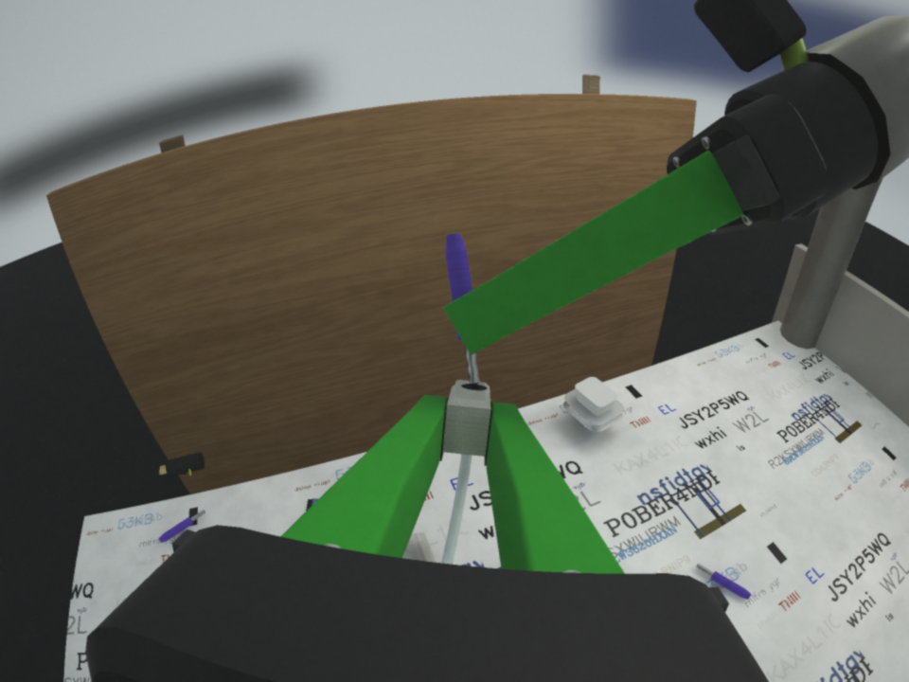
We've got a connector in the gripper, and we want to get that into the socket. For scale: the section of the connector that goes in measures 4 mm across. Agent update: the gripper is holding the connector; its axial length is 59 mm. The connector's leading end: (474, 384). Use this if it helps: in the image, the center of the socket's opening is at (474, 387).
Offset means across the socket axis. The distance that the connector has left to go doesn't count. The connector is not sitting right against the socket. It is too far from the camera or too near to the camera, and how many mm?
Too far from the camera, by 2.9 mm.
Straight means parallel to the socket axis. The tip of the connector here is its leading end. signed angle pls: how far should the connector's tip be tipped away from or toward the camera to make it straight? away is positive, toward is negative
+6°
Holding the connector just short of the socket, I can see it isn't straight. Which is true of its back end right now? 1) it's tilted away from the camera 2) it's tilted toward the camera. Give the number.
1
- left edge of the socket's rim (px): (468, 386)
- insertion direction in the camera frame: [-0.09, 0.98, 0.16]
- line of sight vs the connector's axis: 83°
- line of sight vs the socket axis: 76°
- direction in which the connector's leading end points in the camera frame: [0.14, 0.99, 0.04]
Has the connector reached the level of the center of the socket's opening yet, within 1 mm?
yes
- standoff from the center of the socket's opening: 0.5 mm
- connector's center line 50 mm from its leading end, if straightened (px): (487, 255)
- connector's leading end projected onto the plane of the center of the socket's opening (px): (474, 385)
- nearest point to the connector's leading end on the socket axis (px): (474, 385)
